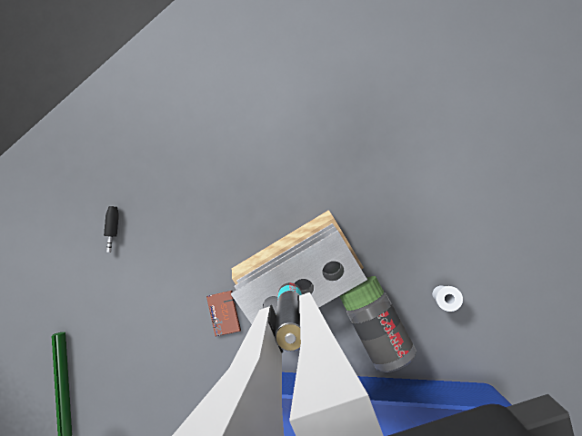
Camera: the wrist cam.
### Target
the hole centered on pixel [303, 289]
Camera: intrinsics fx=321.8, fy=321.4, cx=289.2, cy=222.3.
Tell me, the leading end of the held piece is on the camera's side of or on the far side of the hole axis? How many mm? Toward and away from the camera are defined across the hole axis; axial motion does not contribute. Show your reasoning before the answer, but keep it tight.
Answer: Tip at [289, 293], hole at [303, 289]
Gap along the axis ≈ 26.5 mm
Pushed straight in, it lands at [289, 277]
Its miss has a component of 12.1 px towards the camera
Scale that way ≈ 1.36 px/mm
Offset = 12.1 / 1.36 = 8.9 mm
Final answer: camera's side, 8.9 mm
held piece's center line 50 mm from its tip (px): [290, 337]
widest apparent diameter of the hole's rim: 22 px
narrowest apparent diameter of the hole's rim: 20 px
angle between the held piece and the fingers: 0°
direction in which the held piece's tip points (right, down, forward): [0.00, -0.19, 0.98]
